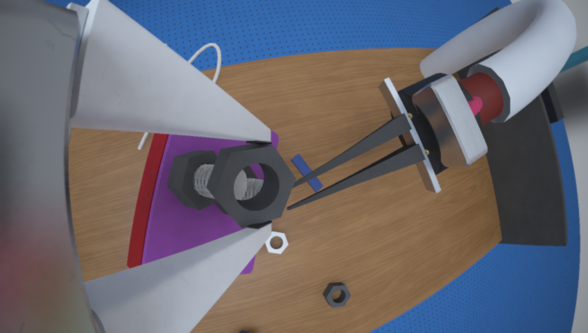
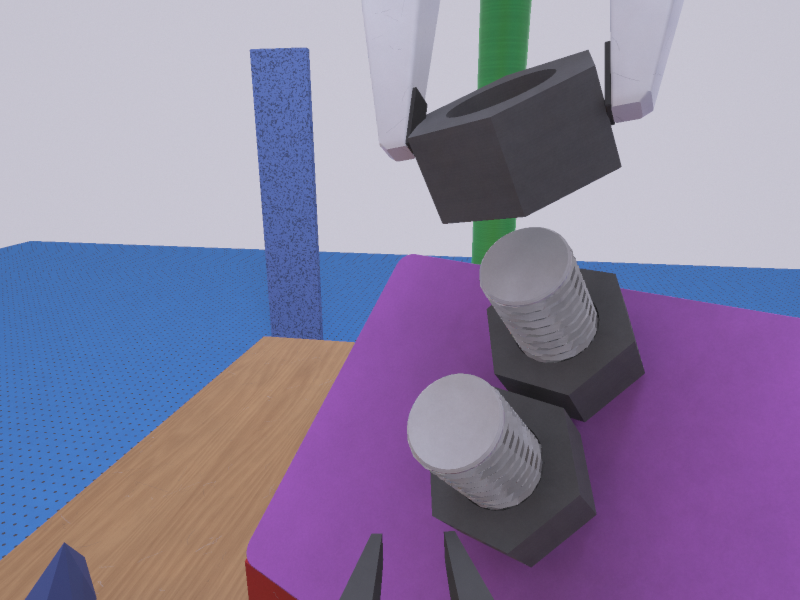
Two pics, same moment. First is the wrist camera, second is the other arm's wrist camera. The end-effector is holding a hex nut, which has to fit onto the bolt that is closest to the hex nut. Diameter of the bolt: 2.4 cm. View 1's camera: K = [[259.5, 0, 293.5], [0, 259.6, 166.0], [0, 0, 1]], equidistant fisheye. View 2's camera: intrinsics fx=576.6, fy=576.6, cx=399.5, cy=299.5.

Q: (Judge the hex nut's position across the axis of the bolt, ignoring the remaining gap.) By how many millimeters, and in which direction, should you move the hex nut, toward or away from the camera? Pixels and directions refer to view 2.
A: 7.3 mm toward the camera
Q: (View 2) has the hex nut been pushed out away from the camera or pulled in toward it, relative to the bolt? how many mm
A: pushed out away from the camera, 7.3 mm
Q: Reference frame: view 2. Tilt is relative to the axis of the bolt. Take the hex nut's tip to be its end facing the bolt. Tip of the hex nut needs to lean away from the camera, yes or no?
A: Yes
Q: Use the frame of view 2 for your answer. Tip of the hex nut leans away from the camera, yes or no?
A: No
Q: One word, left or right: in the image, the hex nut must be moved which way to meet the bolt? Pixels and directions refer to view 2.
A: left
